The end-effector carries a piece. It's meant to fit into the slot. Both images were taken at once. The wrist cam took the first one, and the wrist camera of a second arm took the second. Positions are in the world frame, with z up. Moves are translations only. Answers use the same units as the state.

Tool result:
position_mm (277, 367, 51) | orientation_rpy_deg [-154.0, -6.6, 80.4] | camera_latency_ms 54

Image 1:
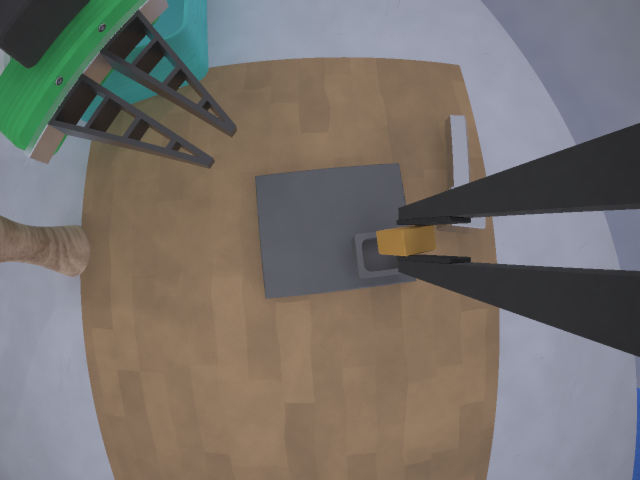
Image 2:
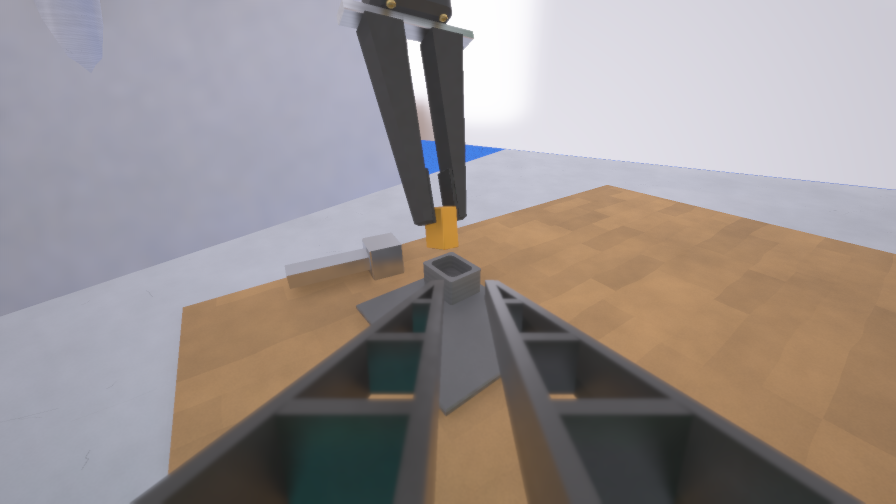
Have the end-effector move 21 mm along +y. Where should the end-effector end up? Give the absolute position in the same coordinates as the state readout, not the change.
(277, 388, 51)
